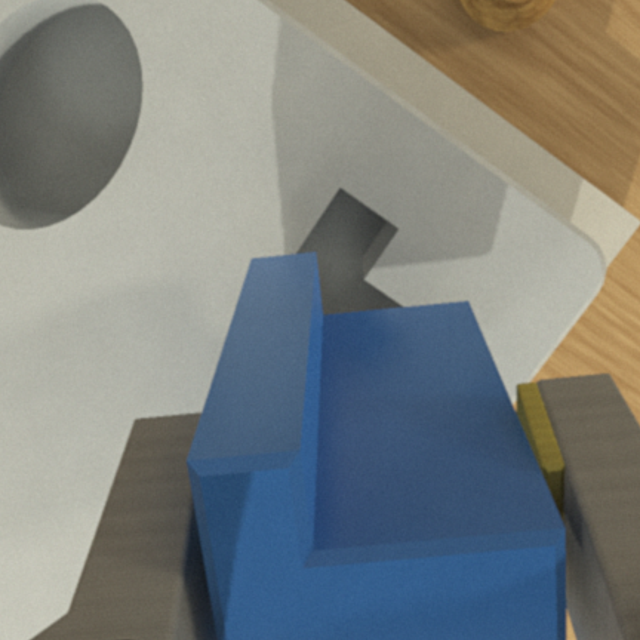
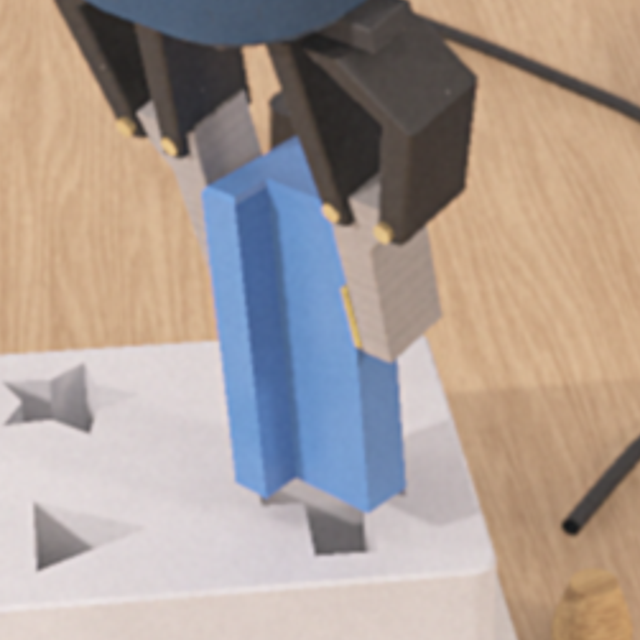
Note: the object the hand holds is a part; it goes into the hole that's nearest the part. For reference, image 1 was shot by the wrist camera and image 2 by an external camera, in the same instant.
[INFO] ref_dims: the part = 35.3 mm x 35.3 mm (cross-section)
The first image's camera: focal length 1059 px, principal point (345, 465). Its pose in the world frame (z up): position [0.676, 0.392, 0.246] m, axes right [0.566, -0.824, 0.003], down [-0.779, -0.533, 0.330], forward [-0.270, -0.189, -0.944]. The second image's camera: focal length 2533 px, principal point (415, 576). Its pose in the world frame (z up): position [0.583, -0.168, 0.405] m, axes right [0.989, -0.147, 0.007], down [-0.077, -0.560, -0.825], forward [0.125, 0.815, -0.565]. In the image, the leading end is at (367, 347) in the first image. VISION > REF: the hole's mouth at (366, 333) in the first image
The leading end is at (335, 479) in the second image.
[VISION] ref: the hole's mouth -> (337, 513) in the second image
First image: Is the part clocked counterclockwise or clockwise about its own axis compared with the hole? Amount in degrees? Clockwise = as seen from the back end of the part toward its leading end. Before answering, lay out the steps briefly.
Across its leading end, its midline runs from (272, 357) to (462, 338)
Matched to the hole, that would run from (287, 295) to (444, 398)
So it's rolled about 40° counterclockwise
Answer: 40 degrees counterclockwise

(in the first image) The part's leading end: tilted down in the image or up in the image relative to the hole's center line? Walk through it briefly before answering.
Leading end at (367, 347)
50 mm back along its center line: (377, 466)
If it were straight, that would be at (376, 436)
The difference has a component of 31.1 px down in the image
At about 7.38 px/mm, that's 31.1 / 7.38 = 4.2 mm
Its back end leans asin(4.2 / 50) = 5° that way, so its leading end points up in the image
Answer: Up

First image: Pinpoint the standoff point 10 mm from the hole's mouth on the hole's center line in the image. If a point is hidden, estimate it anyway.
(368, 346)

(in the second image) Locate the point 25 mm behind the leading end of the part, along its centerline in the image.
(328, 395)

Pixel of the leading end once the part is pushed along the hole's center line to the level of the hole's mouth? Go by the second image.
(336, 513)

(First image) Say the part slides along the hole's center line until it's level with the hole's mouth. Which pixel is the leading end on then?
(366, 335)

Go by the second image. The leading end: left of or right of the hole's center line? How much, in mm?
0.2 mm left
